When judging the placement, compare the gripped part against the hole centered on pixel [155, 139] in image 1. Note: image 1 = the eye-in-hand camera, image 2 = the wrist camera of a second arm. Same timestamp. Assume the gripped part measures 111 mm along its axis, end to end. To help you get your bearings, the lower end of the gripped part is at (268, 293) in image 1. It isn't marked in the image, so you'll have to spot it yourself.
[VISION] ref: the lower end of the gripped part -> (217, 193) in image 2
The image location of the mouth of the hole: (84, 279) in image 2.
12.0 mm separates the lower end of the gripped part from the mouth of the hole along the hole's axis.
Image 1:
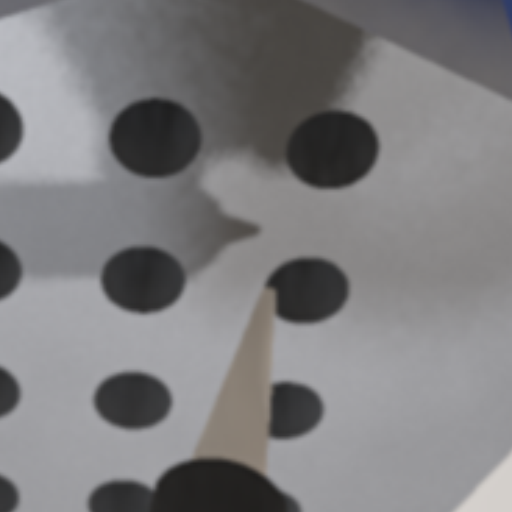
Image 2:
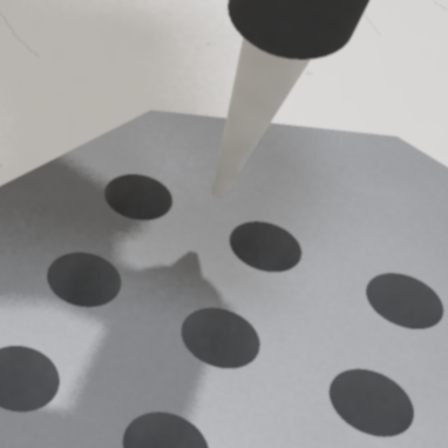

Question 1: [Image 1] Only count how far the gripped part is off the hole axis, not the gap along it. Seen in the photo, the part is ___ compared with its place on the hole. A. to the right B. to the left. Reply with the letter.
A
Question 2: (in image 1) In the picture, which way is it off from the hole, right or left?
right
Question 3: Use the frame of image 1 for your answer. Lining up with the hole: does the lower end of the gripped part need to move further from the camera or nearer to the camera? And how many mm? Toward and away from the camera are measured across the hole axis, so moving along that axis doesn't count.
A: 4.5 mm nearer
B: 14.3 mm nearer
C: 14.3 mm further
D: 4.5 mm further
B
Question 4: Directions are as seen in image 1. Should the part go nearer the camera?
Yes
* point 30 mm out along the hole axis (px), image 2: (116, 117)
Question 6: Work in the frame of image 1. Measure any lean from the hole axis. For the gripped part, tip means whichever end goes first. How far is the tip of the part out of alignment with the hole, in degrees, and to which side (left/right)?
10 degrees, right
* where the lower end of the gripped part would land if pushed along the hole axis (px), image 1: (265, 234)
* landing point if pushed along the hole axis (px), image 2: (199, 250)
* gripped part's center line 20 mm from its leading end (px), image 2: (256, 97)
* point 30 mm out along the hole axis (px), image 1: (149, 295)
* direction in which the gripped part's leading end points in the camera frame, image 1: [0.22, -0.74, 0.64]
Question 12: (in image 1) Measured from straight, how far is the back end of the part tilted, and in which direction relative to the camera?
3°, away from the camera
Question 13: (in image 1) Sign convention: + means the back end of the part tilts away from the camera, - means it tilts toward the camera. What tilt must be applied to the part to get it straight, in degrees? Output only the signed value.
-3
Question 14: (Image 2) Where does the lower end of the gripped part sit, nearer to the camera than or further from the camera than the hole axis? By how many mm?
11.9 mm further
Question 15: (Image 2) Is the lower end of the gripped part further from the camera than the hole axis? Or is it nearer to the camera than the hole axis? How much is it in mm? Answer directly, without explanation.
11.9 mm further
